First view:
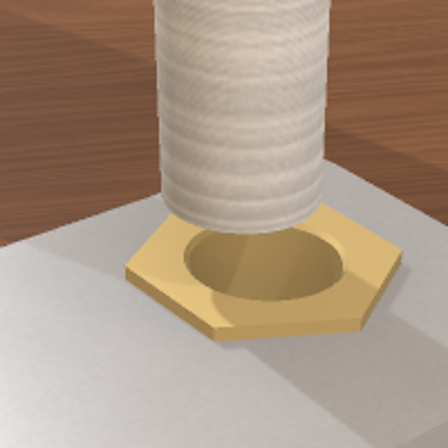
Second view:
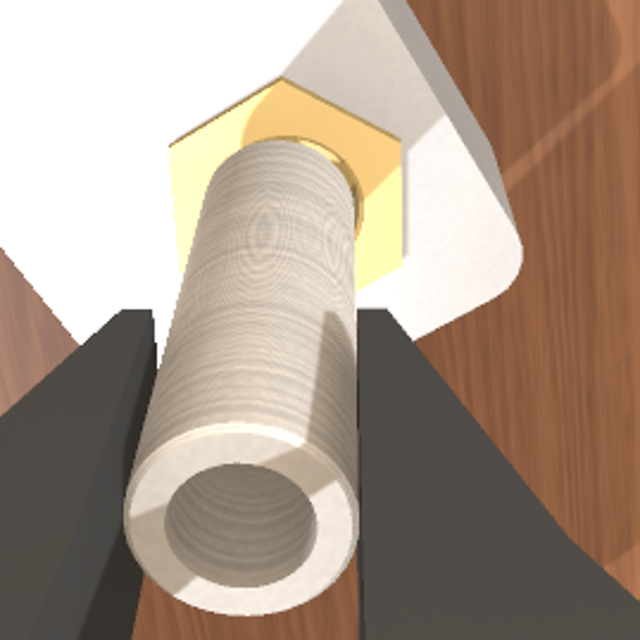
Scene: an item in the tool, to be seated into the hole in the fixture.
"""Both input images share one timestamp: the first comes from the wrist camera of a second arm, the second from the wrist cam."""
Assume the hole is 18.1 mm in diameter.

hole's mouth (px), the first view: (266, 257)
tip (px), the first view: (241, 194)
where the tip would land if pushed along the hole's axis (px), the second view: (281, 186)
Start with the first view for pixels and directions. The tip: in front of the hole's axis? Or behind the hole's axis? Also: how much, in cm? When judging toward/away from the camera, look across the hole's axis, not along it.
in front, 0.11 cm
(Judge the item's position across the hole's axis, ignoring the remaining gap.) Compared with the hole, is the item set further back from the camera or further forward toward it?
Further forward
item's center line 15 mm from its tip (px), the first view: (242, 61)
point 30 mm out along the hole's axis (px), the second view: (275, 318)
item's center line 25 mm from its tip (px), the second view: (267, 307)
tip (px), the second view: (278, 212)
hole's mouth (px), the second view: (287, 209)
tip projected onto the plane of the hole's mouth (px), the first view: (241, 261)
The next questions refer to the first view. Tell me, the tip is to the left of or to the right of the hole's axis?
left
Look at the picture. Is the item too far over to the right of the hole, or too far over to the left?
left
